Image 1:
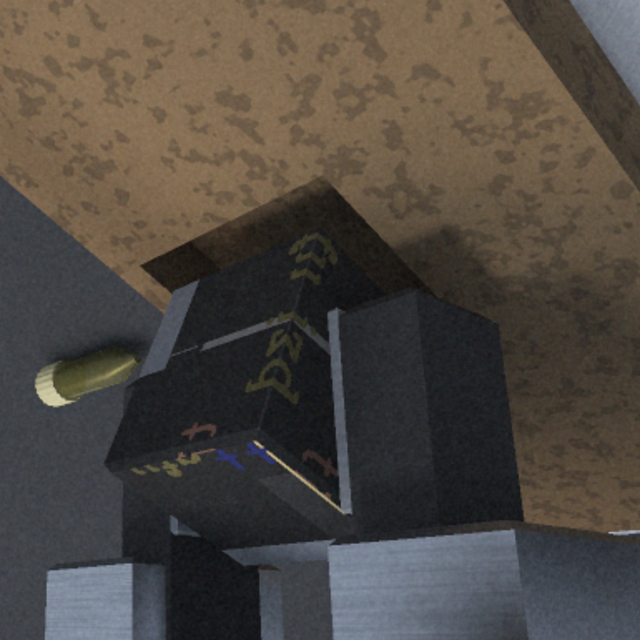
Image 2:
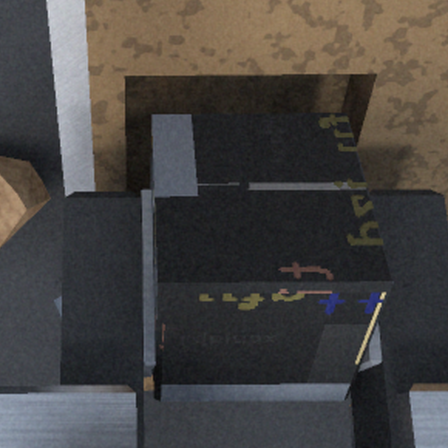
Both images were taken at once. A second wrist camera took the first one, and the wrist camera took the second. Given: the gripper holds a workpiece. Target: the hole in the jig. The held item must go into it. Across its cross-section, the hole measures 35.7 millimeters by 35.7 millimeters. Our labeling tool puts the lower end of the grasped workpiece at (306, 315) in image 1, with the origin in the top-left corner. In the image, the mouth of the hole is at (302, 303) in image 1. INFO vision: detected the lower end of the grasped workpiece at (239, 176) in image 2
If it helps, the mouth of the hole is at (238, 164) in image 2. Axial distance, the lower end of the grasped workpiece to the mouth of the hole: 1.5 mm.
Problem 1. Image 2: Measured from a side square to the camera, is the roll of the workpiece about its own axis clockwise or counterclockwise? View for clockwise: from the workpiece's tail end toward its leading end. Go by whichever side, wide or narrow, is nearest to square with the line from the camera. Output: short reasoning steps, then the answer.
Across its leading end, its midline runs from (156, 177) to (322, 175)
Square to the camera, that would run from (157, 187) to (323, 165)
So it's rolled about 11° clockwise
So: clockwise

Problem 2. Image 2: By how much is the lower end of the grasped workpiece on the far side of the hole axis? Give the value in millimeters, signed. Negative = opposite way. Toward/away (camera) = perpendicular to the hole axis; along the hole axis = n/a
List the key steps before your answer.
Image 2: leading end at (239, 176), hole at (238, 164)
Image 1: leading end at (306, 315), hole at (302, 303)
Let g be the gap along the axis, d the offset away from image 2's camera, and s the offset to the right in image 2
s ≈ -0.2 mm
In image 2 it looks 1.9 mm out along the axis: 0.71 g + 0.7 d = 1.9
In image 1 it looks 0.9 mm across the axis (right is positive): 0.87 d + 0.49 s = 0.9
Solving: g = 1.5 mm, d = 1.1 mm
So: 1.1
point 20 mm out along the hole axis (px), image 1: (268, 417)
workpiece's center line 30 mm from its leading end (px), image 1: (253, 497)
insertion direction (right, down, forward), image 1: [0.32, -0.78, 0.53]
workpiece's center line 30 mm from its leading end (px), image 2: (261, 338)
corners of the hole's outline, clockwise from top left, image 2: (124, 75), (377, 73), (331, 236), (126, 237)
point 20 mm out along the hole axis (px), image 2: (252, 264)
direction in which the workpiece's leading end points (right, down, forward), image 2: [0.00, -0.74, 0.67]
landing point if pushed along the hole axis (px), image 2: (238, 169)
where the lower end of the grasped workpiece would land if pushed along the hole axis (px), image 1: (308, 308)
